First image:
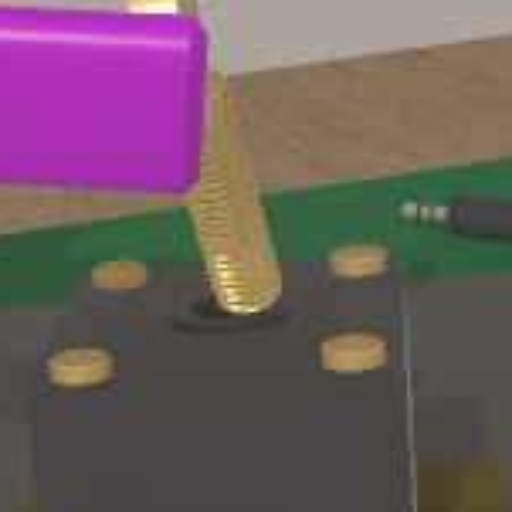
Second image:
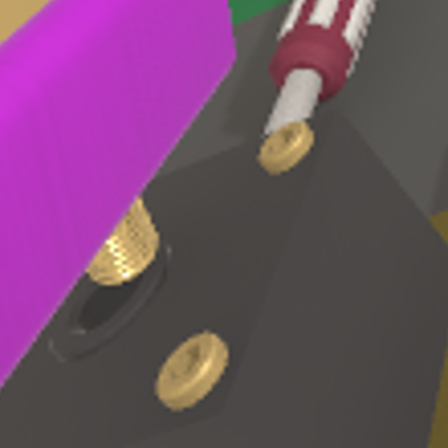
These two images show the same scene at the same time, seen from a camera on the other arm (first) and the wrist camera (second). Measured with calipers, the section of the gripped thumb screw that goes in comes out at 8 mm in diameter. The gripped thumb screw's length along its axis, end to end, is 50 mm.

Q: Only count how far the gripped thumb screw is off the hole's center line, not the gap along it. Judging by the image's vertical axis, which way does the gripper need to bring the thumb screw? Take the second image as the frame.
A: Down
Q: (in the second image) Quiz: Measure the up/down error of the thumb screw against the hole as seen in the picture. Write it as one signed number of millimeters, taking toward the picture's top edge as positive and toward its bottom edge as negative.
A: +4 mm
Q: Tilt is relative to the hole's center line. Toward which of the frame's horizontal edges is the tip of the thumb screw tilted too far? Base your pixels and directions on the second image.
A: Toward the bottom edge
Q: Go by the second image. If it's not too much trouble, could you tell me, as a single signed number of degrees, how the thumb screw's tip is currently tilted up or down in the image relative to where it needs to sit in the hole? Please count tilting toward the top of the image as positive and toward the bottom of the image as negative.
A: -9°
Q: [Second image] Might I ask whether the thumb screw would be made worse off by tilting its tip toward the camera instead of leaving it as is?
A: No
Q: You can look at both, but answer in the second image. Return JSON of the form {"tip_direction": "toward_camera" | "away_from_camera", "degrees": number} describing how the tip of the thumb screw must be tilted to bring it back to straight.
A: {"tip_direction": "toward_camera", "degrees": 24}
